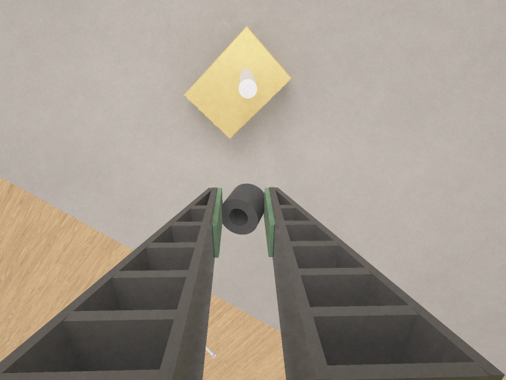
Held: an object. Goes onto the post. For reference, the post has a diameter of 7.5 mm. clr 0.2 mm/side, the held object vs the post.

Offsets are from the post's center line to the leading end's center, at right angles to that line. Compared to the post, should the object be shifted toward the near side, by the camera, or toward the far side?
Toward the near side, 44.0 mm.

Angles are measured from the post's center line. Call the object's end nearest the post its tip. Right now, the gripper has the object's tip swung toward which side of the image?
Right

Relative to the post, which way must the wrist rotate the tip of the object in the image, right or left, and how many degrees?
Left, 19 degrees

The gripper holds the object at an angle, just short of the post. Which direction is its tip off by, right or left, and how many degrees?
Right, 19 degrees
